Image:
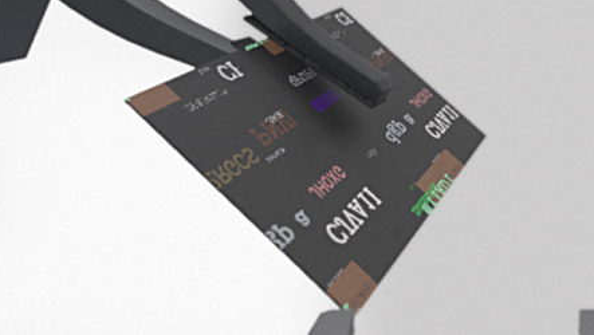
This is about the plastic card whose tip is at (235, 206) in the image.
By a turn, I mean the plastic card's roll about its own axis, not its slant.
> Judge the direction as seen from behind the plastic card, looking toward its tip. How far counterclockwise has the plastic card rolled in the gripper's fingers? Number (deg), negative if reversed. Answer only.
+10
